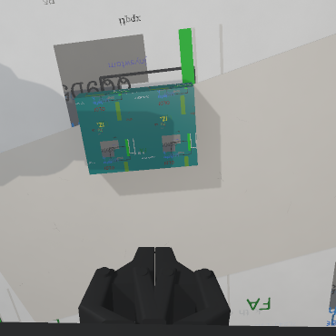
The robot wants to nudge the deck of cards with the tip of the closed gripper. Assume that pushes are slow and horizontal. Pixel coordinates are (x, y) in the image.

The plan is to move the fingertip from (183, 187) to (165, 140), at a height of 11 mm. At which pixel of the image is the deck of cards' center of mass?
(139, 129)

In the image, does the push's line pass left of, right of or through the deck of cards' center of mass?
Right of it

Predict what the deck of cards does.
It slides, and turns counterclockwise by about 15° (seen from above).
